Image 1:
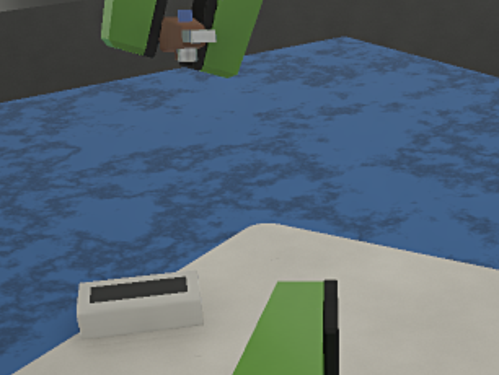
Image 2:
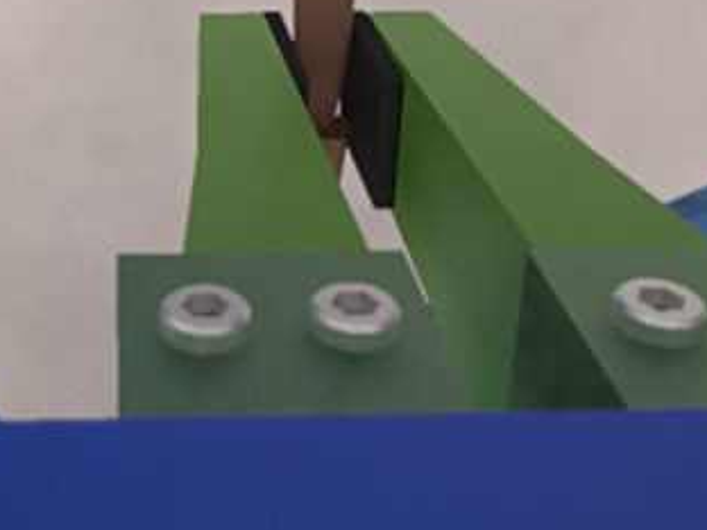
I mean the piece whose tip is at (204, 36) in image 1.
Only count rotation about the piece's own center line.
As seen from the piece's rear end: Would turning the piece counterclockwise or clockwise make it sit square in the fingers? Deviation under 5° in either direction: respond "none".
Counterclockwise

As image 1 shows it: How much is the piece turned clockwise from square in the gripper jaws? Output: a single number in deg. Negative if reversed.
-17

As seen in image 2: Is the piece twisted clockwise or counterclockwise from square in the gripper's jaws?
Clockwise
